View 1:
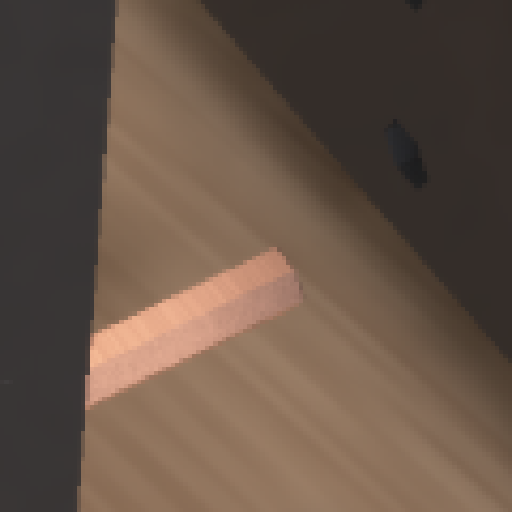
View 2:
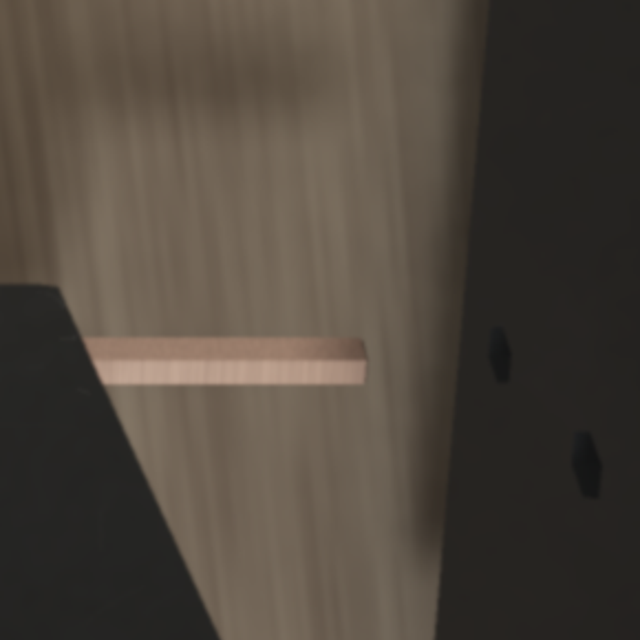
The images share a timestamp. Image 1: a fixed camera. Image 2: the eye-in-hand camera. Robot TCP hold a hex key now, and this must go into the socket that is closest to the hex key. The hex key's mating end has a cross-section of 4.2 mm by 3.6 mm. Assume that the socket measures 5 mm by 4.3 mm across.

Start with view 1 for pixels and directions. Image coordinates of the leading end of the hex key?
(288, 276)

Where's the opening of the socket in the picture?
(406, 155)

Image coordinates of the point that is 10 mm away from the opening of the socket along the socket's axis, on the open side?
(268, 221)

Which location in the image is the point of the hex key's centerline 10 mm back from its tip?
(146, 345)

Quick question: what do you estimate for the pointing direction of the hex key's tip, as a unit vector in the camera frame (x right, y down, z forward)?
[0.83, -0.43, 0.36]

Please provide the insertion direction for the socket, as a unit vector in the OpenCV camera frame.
[0.83, -0.43, 0.36]

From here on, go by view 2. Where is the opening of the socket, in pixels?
(499, 354)

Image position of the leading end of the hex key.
(361, 360)

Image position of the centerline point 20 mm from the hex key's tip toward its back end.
(118, 360)

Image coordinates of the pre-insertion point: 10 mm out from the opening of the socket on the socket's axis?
(374, 354)

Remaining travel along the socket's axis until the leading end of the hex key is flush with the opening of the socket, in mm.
10.0 mm

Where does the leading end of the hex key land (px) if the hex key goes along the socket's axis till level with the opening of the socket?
(483, 360)

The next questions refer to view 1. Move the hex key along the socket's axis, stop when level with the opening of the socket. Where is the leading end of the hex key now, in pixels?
(425, 209)

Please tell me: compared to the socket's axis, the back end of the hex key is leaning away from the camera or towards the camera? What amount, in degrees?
0°

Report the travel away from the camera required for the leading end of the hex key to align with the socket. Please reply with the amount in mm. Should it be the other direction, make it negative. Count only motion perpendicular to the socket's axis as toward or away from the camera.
-1.1

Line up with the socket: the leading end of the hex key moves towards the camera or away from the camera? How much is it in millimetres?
towards, 1.1 mm
